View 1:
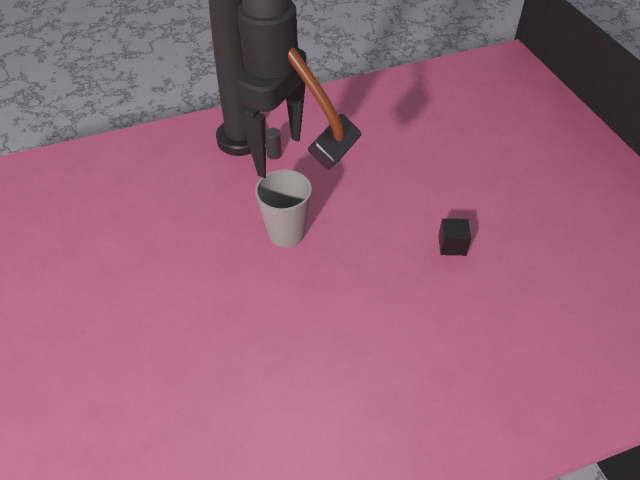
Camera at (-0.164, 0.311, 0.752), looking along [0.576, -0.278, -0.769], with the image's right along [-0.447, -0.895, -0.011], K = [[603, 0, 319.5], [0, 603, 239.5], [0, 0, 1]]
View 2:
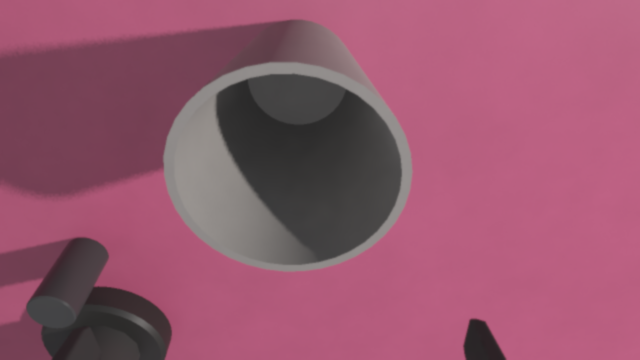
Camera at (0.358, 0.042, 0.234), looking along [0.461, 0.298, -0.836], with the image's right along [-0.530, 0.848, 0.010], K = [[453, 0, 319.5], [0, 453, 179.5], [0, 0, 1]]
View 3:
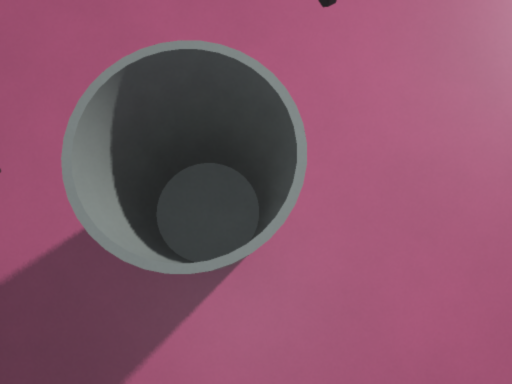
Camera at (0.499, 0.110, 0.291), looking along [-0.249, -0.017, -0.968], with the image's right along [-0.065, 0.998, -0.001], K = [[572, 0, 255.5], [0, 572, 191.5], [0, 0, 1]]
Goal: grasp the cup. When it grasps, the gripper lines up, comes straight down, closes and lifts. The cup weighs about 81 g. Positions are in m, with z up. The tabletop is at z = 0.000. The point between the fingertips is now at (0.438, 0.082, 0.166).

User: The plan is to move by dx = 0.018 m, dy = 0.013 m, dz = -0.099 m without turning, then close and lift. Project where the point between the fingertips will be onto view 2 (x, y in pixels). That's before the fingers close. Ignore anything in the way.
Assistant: (300, 182)

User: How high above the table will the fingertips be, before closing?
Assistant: 0.067 m

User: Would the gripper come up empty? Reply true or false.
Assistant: false

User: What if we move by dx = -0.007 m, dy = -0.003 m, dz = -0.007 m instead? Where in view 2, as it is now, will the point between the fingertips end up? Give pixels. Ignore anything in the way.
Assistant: (286, 289)

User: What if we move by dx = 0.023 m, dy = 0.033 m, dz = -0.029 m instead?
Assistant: (339, 335)

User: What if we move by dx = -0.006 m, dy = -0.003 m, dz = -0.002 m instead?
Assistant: (284, 313)

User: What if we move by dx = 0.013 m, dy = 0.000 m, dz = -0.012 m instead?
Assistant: (261, 324)

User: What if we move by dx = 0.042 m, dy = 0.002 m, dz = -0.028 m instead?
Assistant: (230, 336)
